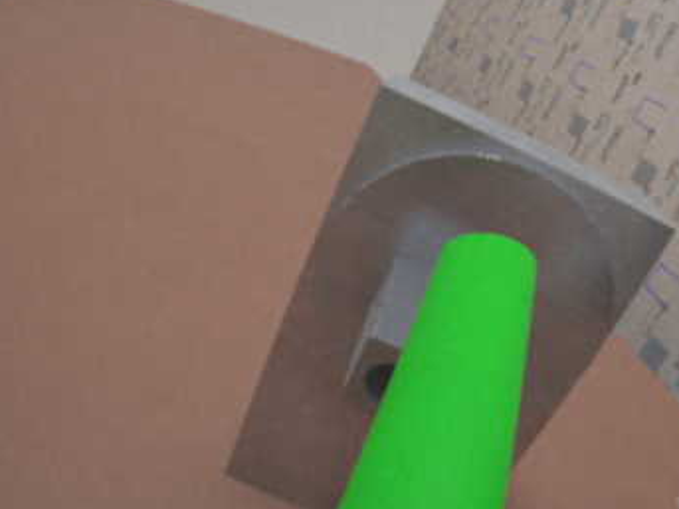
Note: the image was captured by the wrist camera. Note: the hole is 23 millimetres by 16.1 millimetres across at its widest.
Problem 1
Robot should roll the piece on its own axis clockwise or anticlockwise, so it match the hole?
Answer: clockwise
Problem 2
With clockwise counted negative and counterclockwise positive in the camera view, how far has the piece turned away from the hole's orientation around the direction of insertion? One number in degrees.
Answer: +23°
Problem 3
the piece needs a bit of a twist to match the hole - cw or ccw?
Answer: cw
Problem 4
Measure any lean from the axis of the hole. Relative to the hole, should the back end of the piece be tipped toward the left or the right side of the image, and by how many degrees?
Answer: Toward the right side, 7 degrees
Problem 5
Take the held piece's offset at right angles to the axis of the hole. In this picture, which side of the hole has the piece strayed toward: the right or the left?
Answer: It has strayed toward the right.
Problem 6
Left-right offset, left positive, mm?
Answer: -15.5 mm
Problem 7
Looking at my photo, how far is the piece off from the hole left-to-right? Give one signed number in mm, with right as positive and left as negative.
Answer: +15.5 mm
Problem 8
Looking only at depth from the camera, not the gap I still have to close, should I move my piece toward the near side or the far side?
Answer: Toward the far side.
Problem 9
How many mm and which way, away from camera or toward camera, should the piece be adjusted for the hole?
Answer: 40.5 mm away from the camera.
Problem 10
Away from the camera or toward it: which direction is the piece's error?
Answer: Toward the camera.
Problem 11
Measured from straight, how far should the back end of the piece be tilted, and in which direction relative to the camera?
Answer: 8°, toward the camera
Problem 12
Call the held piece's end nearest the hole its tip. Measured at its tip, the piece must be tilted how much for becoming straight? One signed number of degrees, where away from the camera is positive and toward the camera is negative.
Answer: +8°
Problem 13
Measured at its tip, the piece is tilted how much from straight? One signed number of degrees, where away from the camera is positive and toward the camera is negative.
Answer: -8°
